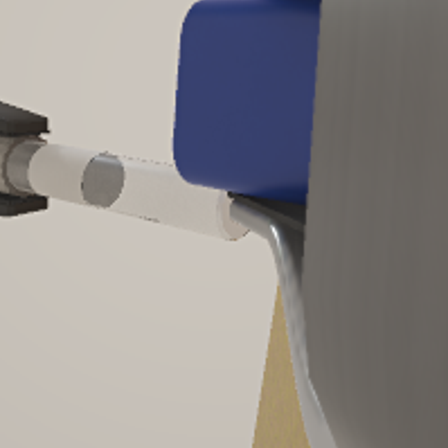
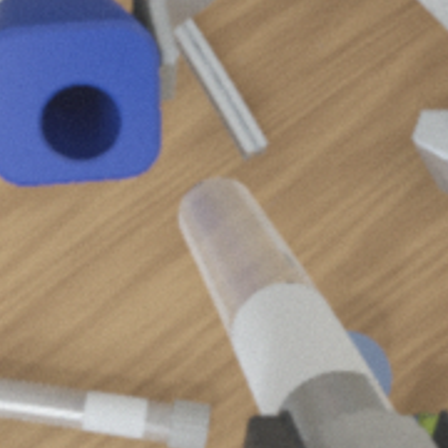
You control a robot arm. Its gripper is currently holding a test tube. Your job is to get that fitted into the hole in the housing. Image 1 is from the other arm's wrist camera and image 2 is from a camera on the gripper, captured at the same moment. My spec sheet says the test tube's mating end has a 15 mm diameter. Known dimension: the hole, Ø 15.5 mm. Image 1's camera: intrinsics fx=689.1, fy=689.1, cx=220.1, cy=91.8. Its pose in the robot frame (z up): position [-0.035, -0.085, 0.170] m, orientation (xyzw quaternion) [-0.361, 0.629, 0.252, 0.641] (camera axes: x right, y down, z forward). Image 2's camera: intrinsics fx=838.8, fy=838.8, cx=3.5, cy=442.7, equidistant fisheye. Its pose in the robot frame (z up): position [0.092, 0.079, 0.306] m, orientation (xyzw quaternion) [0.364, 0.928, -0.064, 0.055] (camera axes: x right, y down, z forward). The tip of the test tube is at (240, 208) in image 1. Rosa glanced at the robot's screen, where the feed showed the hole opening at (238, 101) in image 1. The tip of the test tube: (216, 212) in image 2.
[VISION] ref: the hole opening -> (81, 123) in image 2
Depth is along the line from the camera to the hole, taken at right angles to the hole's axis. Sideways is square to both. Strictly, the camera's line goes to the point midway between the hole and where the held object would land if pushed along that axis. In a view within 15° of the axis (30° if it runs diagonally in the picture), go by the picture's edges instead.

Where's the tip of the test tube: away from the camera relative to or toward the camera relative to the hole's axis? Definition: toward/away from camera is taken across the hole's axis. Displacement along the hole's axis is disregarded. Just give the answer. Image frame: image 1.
away
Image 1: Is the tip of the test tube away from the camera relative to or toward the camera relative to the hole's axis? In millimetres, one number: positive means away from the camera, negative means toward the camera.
18.9
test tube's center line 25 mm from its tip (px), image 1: (160, 192)
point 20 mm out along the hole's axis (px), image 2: (90, 154)
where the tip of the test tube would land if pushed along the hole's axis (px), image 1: (276, 215)
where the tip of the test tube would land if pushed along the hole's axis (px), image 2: (205, 194)
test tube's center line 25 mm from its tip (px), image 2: (248, 268)
